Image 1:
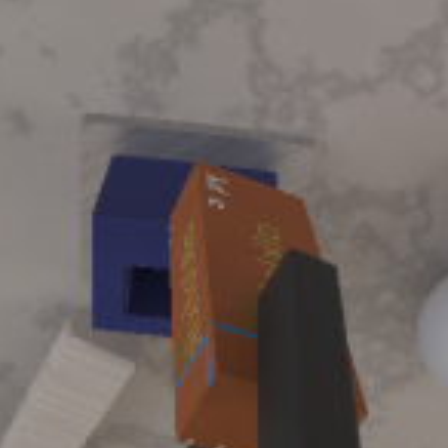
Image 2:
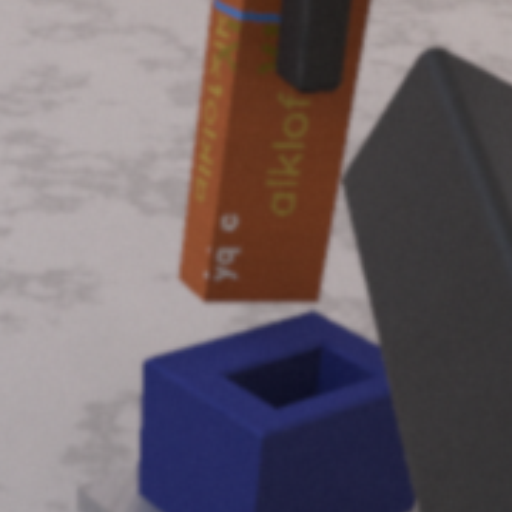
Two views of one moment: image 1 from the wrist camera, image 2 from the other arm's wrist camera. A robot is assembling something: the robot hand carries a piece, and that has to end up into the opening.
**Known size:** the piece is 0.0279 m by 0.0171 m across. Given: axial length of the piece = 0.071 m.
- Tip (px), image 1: (236, 208)
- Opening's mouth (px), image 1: (176, 297)
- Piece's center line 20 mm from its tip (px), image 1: (244, 254)
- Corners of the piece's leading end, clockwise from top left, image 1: (197, 159), (303, 199), (271, 252), (169, 217)
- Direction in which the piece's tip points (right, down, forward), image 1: [-0.11, -0.66, 0.75]
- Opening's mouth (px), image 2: (301, 373)
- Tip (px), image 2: (247, 290)
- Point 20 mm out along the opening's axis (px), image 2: (311, 283)
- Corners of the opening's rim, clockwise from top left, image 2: (222, 373), (323, 342), (378, 373), (276, 407)
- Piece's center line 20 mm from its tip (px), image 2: (260, 202)
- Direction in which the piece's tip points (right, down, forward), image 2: [-0.10, 0.86, 0.49]
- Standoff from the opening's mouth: 3.6 mm
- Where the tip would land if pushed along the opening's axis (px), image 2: (246, 304)
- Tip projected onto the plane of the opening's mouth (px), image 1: (236, 200)
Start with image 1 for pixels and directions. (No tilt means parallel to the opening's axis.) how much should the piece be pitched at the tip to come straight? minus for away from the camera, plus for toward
+2°
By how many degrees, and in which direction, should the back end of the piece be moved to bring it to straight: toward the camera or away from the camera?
2°, away from the camera
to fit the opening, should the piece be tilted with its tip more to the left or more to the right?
right
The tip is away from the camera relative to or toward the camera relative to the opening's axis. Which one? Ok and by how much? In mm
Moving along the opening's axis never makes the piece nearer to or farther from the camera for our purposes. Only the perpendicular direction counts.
32.7 mm toward
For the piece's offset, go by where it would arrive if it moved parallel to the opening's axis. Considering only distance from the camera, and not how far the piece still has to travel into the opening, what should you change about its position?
Move it farther from the camera
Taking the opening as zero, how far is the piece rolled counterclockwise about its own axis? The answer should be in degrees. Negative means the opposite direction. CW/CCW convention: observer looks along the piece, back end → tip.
-18
